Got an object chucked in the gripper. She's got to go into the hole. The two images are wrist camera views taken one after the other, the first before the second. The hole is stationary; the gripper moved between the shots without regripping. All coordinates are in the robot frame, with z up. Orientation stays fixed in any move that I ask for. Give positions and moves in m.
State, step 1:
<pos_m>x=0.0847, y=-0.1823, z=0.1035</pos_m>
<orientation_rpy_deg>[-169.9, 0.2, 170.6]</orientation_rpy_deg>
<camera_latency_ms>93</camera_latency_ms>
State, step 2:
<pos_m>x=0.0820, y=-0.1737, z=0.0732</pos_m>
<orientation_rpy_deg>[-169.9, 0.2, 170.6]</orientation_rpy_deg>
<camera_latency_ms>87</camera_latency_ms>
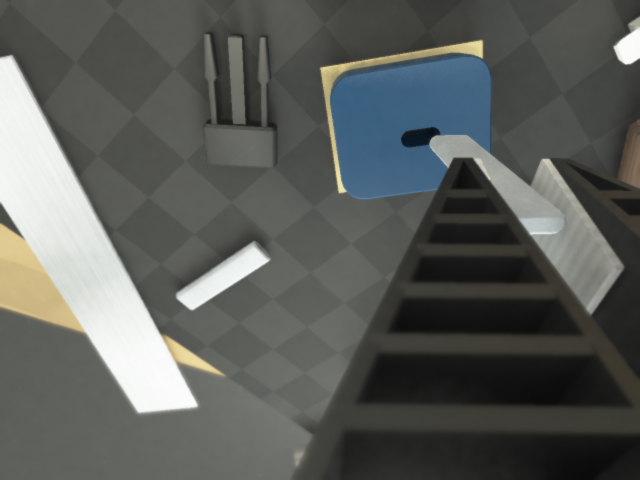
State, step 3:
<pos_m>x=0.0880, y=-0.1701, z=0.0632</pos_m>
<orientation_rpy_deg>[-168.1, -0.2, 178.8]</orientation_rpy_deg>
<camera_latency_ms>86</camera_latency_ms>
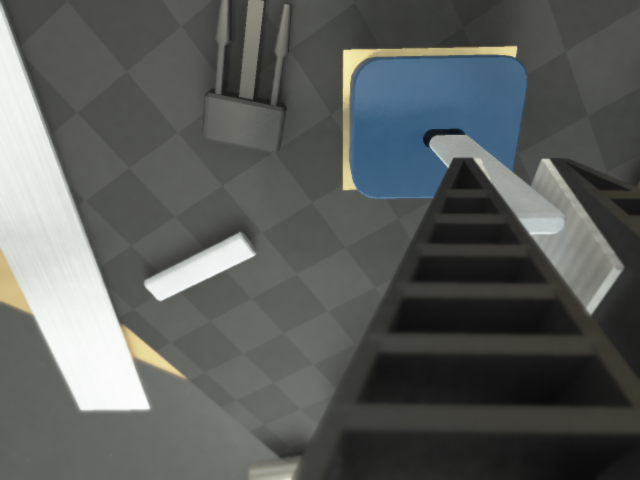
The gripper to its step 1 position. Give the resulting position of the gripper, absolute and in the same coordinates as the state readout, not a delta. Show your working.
Now at x=0.0880, y=-0.1701, z=0.0632
Move by x=-0.0033, y=-0.0122, z=0.0403
x: 0.0880 - 0.0033 = 0.0847
y: -0.1701 - 0.0122 = -0.1823
z: 0.0632 + 0.0403 = 0.1035
So: x=0.0847, y=-0.1823, z=0.1035
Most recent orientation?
[-168.1, -0.2, 178.8]
